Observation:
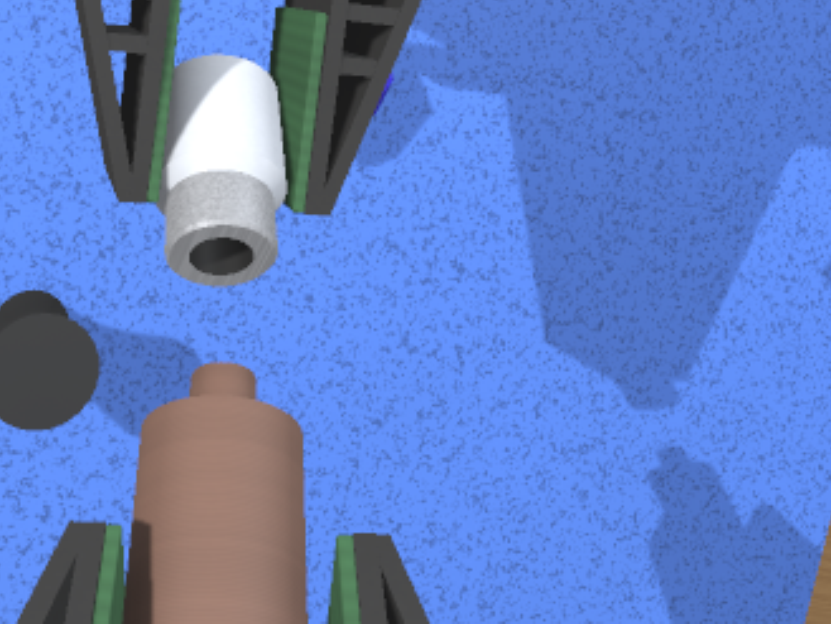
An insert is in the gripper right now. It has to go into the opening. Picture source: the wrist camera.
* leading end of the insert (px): (223, 377)
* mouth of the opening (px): (221, 256)
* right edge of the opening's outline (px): (254, 255)
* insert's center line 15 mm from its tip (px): (217, 540)
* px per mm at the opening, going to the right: 9.7
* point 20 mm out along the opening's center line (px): (227, 450)
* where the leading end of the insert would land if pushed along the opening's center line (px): (220, 282)
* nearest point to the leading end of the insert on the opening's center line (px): (224, 352)
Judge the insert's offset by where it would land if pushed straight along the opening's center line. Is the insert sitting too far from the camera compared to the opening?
Yes
